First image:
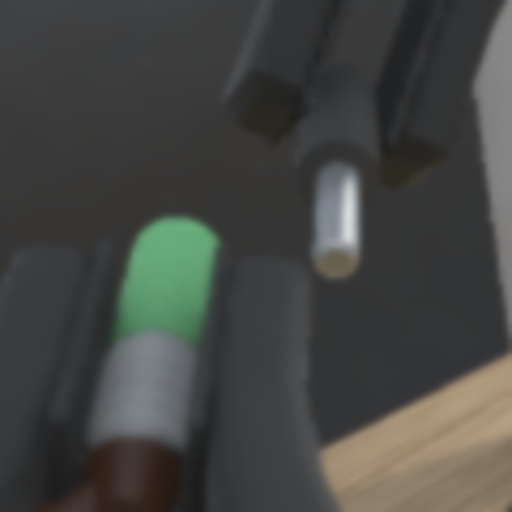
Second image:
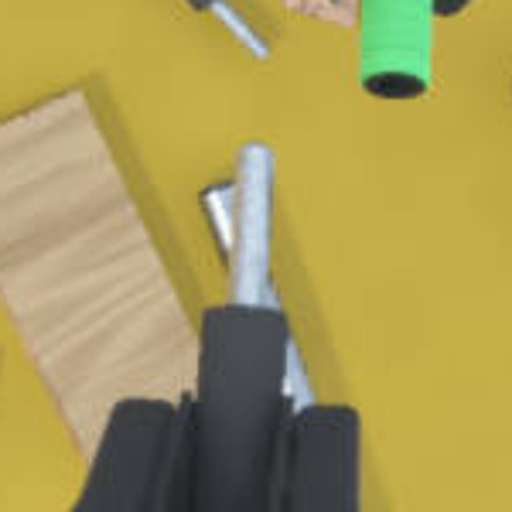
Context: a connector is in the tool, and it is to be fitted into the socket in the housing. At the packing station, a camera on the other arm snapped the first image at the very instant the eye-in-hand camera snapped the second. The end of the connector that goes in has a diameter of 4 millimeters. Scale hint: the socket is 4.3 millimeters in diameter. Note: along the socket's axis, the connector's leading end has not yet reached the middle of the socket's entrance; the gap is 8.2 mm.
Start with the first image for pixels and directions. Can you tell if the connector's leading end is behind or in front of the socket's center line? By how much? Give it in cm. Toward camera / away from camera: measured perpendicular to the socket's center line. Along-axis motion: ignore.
Behind, 0.31 cm

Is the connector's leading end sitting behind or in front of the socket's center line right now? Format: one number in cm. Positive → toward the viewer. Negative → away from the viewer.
-0.31

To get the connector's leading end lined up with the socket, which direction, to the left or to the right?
Left

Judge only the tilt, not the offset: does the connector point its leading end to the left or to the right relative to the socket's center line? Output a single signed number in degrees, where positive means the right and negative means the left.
-0.2
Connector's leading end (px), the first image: (335, 261)
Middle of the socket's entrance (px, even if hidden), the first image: (178, 256)
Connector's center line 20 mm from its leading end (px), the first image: (338, 170)
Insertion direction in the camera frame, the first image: [0.05, 0.38, -0.92]
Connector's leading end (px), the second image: (256, 147)
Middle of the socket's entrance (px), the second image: (394, 85)
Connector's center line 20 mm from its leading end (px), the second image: (244, 336)
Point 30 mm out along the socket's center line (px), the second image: (386, 361)
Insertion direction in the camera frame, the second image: [0.01, -0.96, 0.29]
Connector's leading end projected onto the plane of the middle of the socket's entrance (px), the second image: (260, 74)
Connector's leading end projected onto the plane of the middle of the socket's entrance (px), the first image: (334, 304)
